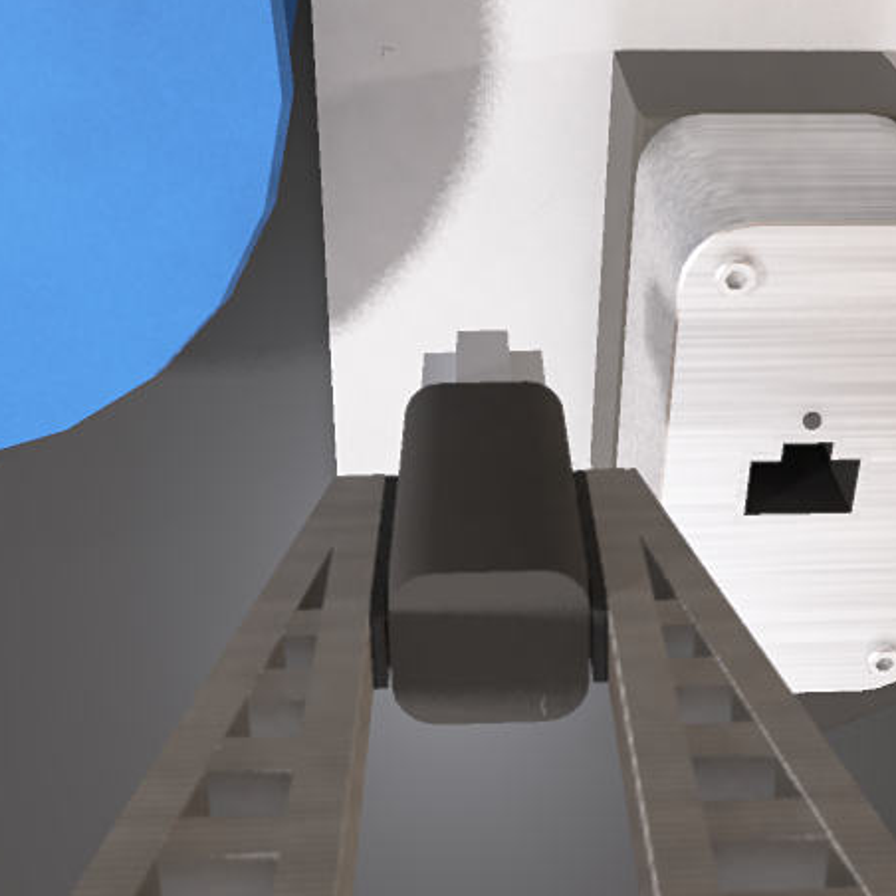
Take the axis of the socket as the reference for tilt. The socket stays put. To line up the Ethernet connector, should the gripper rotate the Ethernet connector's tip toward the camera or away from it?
Rotate the tip 8° toward the camera.
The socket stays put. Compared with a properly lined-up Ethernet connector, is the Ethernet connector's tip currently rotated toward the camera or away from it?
The tip is rotated 8° away from the camera.
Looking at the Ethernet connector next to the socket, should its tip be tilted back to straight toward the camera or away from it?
Its tip should be tilted back toward the camera.
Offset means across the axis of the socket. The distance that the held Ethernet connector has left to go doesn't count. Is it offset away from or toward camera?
Toward
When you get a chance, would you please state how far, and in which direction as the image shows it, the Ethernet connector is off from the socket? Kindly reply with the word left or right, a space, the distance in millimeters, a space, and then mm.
left 29.1 mm
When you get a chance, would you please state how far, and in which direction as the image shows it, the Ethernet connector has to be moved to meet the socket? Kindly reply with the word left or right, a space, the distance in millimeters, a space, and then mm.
right 29.1 mm
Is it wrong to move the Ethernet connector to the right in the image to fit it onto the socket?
No
